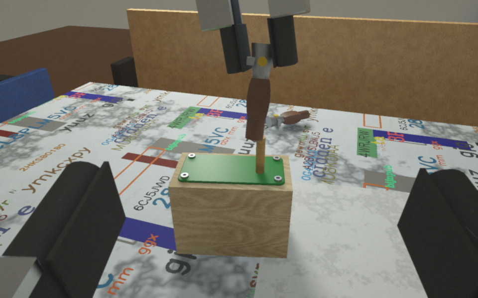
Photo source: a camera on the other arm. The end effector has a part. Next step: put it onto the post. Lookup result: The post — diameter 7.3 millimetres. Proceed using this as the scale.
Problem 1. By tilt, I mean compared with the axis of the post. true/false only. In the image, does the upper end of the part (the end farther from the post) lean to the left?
false

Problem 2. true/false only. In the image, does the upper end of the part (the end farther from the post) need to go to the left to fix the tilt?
true

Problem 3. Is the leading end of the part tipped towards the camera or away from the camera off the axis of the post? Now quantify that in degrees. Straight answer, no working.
14° towards

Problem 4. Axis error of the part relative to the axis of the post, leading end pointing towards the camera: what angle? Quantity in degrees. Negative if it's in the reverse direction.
+14

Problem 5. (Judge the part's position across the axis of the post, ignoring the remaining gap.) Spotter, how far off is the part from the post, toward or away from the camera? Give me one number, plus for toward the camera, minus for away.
+6 mm

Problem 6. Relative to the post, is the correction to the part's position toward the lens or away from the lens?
Away from the lens
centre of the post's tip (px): (260, 136)
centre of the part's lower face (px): (254, 138)
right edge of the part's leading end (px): (263, 139)
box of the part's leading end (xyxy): [245, 136, 262, 140]
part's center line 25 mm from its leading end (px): (257, 105)
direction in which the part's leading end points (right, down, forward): [-0.09, 0.96, 0.27]
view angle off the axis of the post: 62°
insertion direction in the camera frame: [0.01, 0.87, 0.49]
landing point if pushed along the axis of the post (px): (253, 140)
